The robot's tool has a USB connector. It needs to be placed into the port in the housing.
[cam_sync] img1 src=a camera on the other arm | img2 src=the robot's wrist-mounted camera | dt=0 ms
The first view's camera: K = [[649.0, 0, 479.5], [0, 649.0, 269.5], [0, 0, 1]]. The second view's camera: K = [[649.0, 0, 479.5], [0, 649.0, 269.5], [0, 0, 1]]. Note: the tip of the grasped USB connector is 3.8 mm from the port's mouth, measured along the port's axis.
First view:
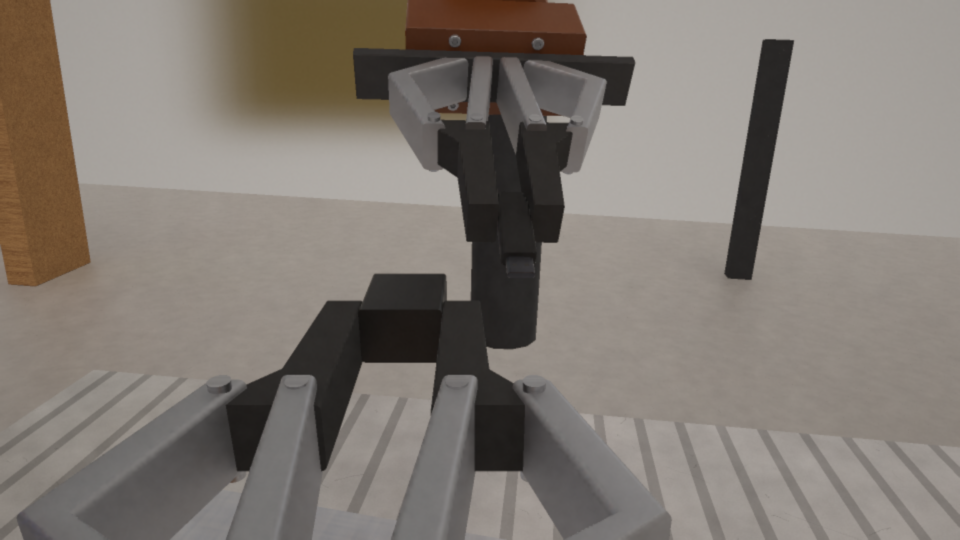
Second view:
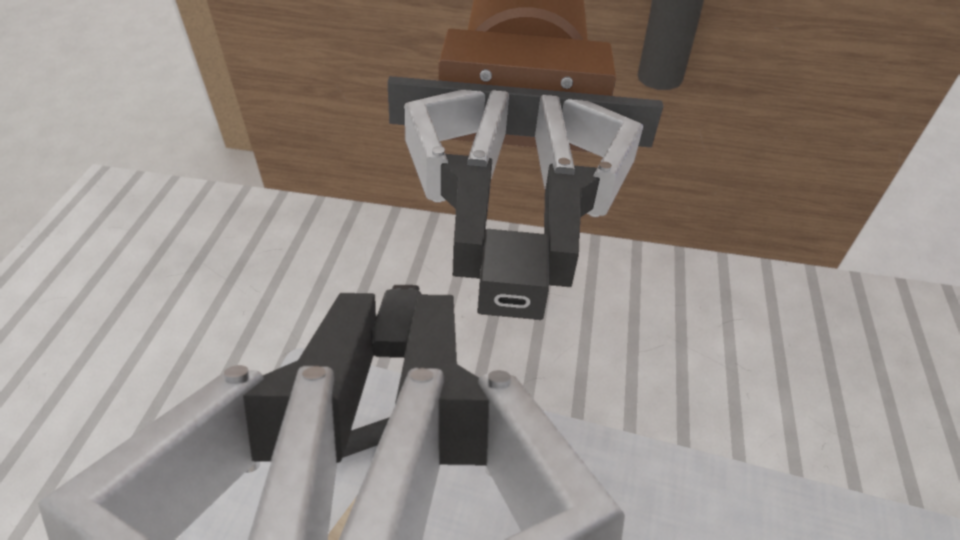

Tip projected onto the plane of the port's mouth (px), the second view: (408, 279)
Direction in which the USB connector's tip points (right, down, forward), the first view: [0.05, 0.69, -0.72]
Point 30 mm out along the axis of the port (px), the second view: (507, 381)
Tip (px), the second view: (405, 288)
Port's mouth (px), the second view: (512, 301)
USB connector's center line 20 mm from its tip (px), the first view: (515, 230)
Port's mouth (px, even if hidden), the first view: (410, 297)

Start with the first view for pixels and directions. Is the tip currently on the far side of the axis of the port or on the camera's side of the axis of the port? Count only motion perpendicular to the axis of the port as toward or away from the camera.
Camera's side

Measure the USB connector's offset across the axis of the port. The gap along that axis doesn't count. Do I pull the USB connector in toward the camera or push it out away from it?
Push it out away from the camera, 7 mm.

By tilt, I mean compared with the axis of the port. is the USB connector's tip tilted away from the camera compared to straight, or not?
yes

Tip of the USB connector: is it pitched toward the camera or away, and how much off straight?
Away, 22.0°
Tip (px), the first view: (521, 275)
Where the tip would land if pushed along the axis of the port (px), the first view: (522, 280)
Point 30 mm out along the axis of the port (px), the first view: (419, 260)
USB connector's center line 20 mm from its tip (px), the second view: (398, 318)

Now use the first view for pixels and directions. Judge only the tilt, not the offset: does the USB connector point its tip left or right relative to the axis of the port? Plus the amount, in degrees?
4.1° right

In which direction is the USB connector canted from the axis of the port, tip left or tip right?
Right

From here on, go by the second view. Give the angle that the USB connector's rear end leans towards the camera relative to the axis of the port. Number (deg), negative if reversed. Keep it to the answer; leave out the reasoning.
22.3

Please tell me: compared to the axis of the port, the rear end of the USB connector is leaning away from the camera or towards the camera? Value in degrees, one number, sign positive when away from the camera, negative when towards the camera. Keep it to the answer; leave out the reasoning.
-22.3
